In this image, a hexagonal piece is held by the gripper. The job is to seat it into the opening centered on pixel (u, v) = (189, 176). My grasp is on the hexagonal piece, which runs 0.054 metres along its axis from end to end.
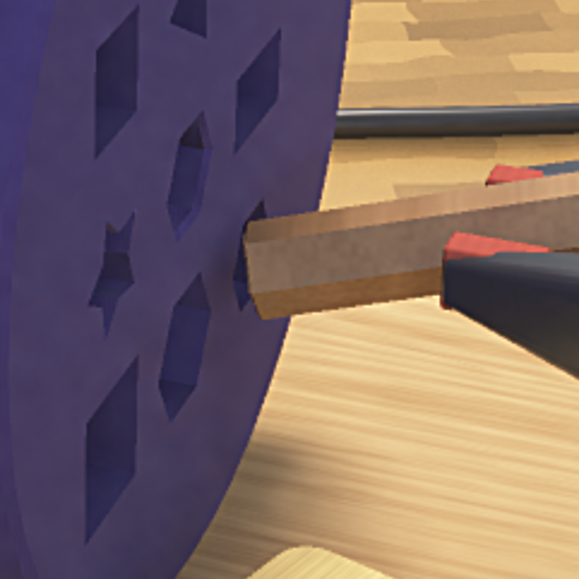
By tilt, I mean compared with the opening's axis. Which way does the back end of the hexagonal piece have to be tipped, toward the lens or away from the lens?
Toward the lens

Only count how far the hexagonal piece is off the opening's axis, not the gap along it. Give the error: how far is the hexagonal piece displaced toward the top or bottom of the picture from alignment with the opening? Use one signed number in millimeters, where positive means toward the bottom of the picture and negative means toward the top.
+13.2 mm

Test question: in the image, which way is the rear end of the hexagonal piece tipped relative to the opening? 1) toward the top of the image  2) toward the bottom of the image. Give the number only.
1

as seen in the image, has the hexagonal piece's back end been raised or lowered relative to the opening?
it's been raised.

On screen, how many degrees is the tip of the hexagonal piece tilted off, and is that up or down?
19°, down

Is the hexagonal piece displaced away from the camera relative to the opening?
Yes
